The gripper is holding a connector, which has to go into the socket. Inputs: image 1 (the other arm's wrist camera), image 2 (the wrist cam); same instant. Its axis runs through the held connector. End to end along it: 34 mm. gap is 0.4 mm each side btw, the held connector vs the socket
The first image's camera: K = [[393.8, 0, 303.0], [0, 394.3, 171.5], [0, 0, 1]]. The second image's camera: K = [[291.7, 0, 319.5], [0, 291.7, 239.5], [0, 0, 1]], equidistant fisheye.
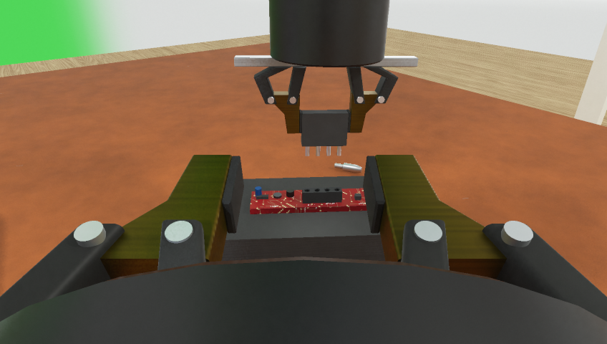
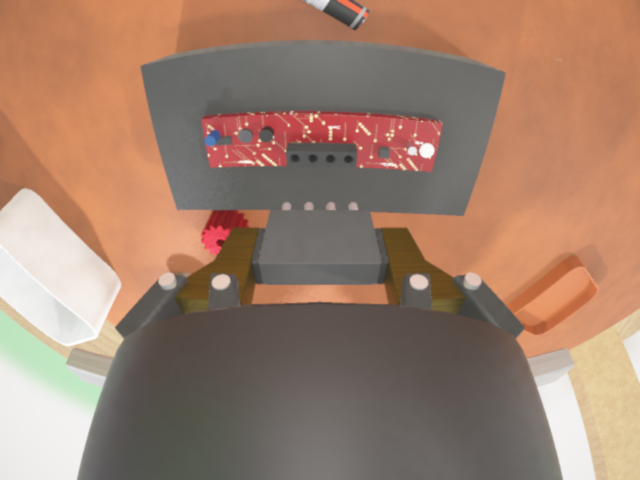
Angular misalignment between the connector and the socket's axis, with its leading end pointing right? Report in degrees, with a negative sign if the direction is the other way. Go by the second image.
-1
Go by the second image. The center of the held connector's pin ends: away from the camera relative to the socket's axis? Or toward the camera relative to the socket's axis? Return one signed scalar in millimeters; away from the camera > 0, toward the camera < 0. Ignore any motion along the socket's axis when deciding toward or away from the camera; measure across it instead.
2.8
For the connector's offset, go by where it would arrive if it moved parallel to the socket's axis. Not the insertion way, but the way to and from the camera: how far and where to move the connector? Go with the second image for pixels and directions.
2.8 mm closer to the camera
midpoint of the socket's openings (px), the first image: [322, 189]
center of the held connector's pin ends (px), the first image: [323, 155]
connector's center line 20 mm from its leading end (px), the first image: [324, 130]
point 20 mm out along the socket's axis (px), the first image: [322, 167]
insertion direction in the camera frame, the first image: [0.00, 0.88, 0.47]
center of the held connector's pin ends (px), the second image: [319, 205]
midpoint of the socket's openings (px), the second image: [321, 159]
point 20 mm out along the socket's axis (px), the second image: [321, 181]
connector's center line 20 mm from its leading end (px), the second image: [319, 241]
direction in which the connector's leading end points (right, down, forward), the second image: [0.00, -0.64, 0.77]
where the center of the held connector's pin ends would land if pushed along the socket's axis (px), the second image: [321, 164]
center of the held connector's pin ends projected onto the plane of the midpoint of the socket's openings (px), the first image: [322, 191]
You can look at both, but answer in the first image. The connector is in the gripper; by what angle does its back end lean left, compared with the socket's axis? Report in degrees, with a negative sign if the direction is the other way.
-1
